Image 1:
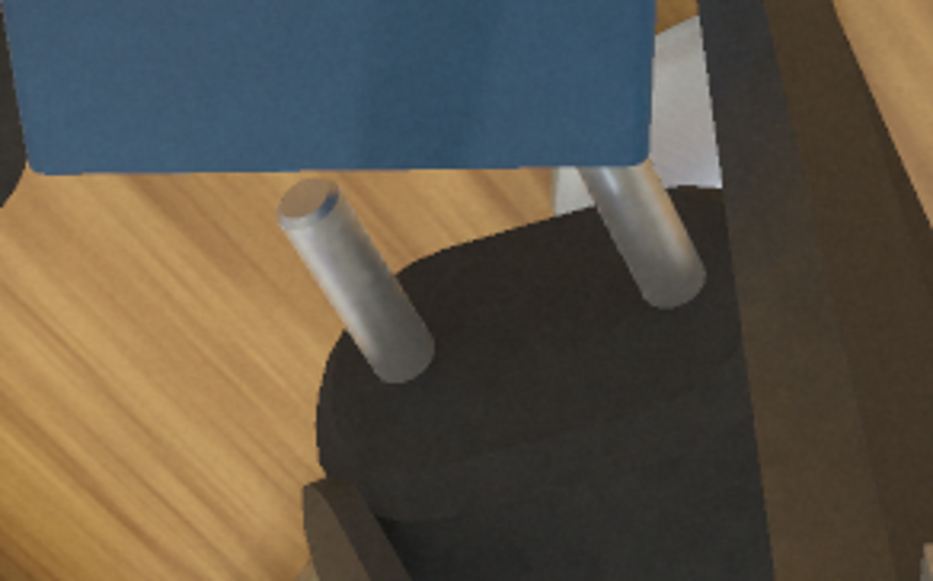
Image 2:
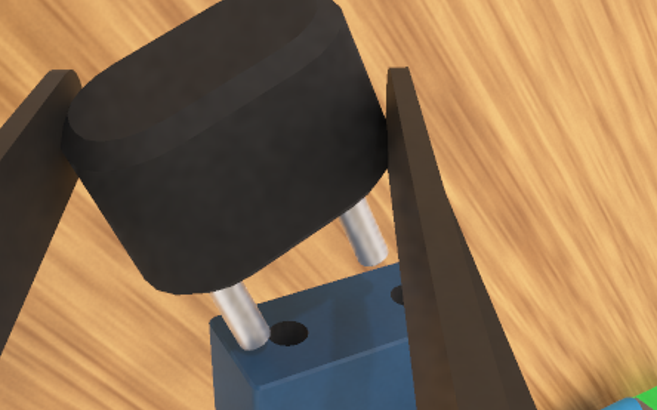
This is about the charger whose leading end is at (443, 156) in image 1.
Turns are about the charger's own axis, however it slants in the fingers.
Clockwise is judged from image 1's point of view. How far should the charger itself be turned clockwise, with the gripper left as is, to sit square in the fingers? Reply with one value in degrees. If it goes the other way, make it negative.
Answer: -29

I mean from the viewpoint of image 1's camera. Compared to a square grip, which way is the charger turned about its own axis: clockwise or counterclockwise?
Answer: clockwise

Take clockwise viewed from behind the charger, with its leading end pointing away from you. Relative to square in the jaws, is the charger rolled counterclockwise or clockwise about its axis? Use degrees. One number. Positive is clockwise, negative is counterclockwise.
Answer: -29

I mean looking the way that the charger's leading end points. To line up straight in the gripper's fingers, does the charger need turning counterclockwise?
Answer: no
